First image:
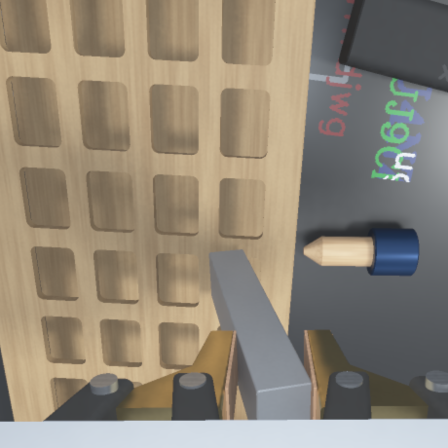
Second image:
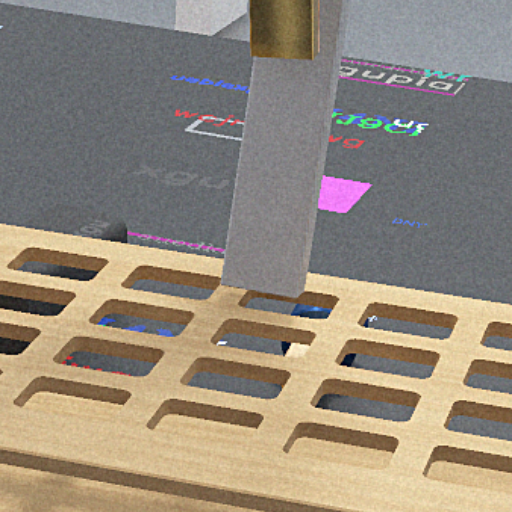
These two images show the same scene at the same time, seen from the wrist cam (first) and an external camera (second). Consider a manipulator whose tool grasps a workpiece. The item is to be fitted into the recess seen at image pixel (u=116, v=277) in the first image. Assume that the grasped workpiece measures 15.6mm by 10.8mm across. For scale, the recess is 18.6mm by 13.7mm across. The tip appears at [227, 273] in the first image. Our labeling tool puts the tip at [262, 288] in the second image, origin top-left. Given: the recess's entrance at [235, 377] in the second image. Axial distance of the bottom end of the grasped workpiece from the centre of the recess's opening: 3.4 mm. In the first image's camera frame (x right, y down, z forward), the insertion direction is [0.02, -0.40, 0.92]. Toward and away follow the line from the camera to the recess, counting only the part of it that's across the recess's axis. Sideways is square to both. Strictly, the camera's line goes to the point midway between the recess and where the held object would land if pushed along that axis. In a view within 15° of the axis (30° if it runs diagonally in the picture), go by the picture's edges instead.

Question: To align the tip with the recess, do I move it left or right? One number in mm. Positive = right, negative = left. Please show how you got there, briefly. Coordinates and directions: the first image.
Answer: Tip at [227, 273], recess at [116, 277]
Gap along the axis ≈ 3.4 mm
Pushed straight in, it lands at [228, 269]
Its miss has a component of 96.9 px right
Scale that way ≈ 3.16 px/mm
Offset = 96.9 / 3.16 = 30.7 mm
So: -30.7

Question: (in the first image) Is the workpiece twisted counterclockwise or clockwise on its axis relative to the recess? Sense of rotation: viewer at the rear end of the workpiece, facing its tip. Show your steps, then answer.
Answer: Across its tip, its midline runs from [210, 275] to [244, 271]
Matched to the recess, that would run from [210, 274] to [244, 273]
So it's rolled about 4° counterclockwise
So: Counterclockwise

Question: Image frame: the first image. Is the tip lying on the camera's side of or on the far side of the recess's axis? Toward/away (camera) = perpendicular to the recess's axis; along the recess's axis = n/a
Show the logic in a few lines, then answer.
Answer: The first image: tip at [227, 273], recess at [116, 277]
The second image: tip at [262, 288], recess at [235, 377]
Let g be the gap along the axis, d the offset away from the first image's camera, and s the offset to the right in the first image
s ≈ 30.7 mm
In the first image it looks -20.5 mm out along the axis: 0.48 g + 0.86 d - 0.17 s = -20.5
In the second image it looks 18.2 mm out along the axis: 0.91 g - 0.26 d + 0.33 s = 18.2
Solving: g = 3.3 mm, d = -19.6 mm
So: Camera's side

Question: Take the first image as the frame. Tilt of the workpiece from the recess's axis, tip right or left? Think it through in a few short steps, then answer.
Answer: Tip at [227, 273]
50 mm back along its center line: [263, 365]
If it were straight, that would be at [209, 360]
The difference has a component of 51.0 px right
At about 4.44 px/mm, that's 51.0 / 4.44 = 11.5 mm
Its rear end leans asin(11.5 / 50) = 13° that way, so its tip points left
So: Left
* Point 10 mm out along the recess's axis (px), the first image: [107, 290]
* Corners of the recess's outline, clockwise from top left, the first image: [92, 249], [136, 251], [139, 304], [97, 302]
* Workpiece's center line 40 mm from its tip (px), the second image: [293, 87]
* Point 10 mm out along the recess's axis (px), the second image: [238, 328]
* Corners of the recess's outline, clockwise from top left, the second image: [198, 355], [293, 371], [275, 400], [176, 383]
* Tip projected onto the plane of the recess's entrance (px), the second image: [261, 303]
